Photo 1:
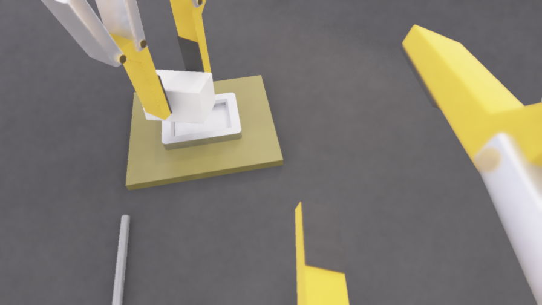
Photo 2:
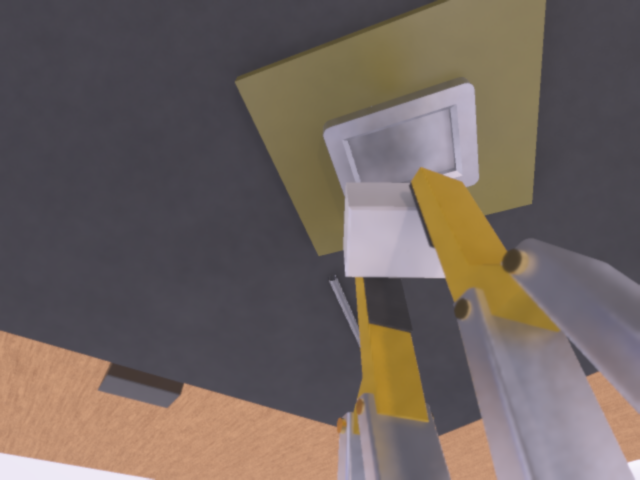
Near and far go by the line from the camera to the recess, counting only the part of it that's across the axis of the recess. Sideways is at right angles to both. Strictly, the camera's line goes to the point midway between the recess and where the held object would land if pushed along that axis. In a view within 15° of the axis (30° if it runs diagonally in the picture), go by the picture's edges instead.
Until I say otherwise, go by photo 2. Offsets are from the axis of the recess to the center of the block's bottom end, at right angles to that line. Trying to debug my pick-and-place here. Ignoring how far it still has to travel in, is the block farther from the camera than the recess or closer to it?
Farther

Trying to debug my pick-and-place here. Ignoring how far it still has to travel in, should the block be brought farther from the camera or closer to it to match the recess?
Closer

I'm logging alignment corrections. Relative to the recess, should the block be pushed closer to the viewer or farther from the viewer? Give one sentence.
It should be pushed closer to the viewer.

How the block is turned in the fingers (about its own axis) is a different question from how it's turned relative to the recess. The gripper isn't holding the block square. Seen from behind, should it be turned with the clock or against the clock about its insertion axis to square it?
It should be turned with the clock.

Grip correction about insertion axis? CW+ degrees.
+21.4°

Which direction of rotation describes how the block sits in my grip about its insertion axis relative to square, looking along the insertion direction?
Counterclockwise

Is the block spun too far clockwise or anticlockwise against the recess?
clockwise

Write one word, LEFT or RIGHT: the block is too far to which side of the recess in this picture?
LEFT

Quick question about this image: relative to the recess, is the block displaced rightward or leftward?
It's displaced leftward.

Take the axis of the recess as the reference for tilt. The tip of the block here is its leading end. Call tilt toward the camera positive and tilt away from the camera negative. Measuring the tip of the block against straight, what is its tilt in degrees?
-12.0°

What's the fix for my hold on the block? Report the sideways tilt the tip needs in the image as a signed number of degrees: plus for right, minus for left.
3.5°

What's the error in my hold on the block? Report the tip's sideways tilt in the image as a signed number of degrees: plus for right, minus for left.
-3.5°

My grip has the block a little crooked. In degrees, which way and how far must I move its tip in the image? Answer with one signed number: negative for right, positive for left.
-3.5°
